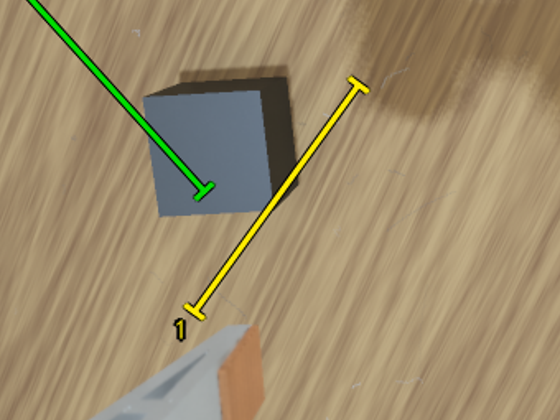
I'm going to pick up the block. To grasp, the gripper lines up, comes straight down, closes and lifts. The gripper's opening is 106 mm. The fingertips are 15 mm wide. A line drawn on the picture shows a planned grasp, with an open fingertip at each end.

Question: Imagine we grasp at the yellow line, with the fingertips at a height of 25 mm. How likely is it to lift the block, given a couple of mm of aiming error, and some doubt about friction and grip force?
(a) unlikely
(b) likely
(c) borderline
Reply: a
